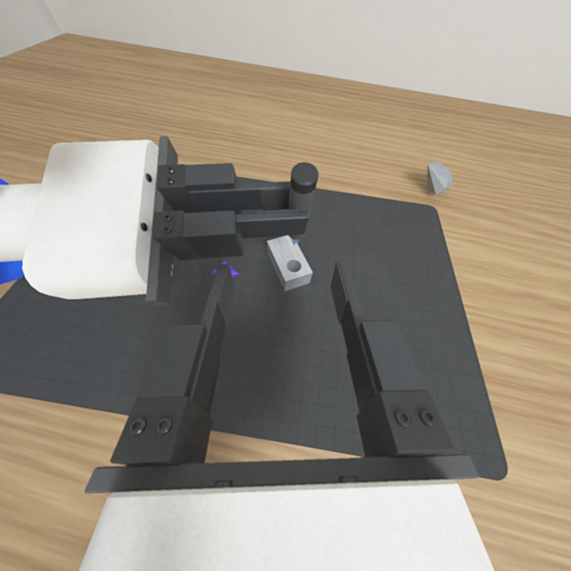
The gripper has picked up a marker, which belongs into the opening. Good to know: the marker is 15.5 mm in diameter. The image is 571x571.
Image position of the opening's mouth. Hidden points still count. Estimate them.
(294,265)
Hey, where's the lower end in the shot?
(294,245)
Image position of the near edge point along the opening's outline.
(293,272)
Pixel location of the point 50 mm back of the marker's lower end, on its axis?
(298,215)
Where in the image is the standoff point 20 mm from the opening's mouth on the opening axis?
(295,254)
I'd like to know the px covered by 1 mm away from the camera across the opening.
0.8
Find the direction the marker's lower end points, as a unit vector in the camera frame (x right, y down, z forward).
[-0.04, 0.26, 0.96]
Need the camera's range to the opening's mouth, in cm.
22.6 cm
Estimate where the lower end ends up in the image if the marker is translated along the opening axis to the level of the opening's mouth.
(292,261)
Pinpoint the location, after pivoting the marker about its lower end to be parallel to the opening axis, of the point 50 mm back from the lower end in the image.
(299,202)
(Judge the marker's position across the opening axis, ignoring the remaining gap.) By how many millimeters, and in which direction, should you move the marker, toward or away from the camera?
5.1 mm toward the camera
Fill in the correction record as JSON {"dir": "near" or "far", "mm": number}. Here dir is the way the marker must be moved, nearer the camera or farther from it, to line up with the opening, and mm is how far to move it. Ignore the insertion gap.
{"dir": "near", "mm": 5.1}
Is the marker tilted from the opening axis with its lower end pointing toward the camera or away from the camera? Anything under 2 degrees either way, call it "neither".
Away
